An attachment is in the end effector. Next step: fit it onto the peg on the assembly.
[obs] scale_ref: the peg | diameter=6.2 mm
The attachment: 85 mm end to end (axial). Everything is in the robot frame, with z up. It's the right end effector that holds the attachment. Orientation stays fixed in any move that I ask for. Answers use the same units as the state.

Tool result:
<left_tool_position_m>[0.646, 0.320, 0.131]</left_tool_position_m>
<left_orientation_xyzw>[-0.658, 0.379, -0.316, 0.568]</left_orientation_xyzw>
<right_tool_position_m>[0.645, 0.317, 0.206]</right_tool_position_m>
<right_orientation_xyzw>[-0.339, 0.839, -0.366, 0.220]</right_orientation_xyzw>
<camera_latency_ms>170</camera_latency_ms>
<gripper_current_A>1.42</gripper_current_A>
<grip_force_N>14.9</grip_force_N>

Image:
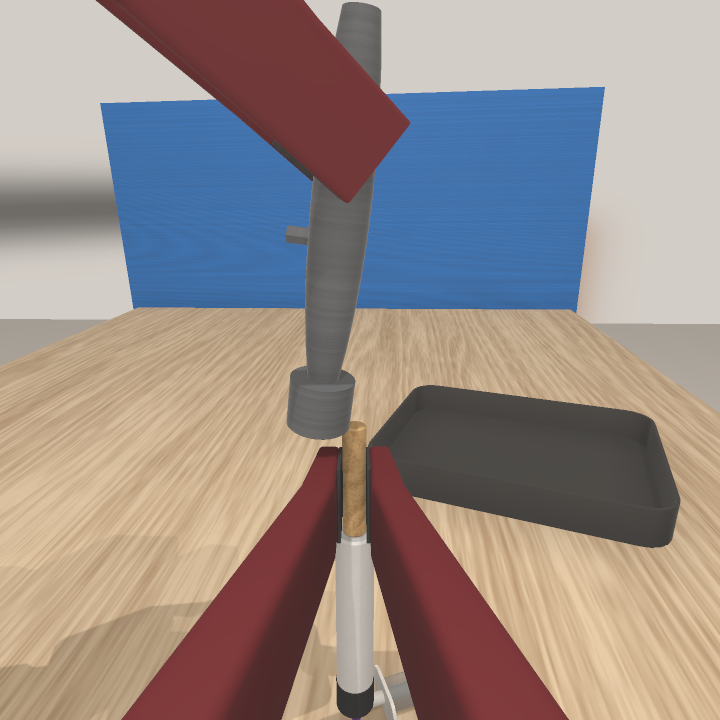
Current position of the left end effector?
[0.646, 0.320, 0.131]
